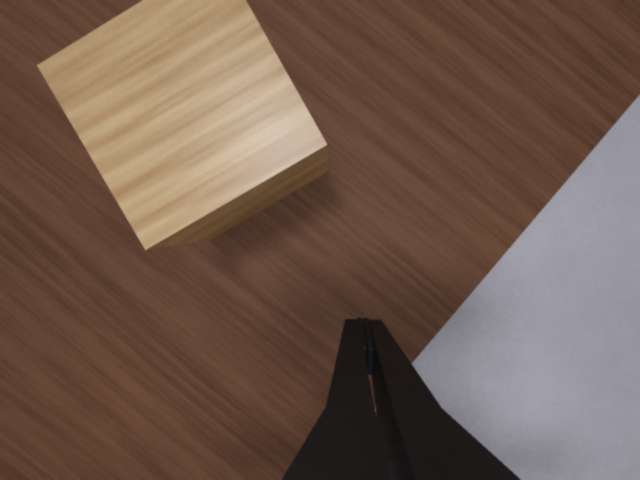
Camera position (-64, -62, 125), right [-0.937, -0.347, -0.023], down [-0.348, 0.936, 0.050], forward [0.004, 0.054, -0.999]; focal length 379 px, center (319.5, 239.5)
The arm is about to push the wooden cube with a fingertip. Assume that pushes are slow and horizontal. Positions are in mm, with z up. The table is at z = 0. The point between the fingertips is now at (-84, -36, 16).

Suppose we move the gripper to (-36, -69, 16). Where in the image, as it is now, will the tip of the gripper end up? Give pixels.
(246, 165)

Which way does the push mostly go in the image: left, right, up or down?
up

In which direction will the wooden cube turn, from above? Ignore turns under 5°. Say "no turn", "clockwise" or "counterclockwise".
no turn

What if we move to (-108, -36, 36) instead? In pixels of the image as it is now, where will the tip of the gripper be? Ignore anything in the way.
(461, 386)
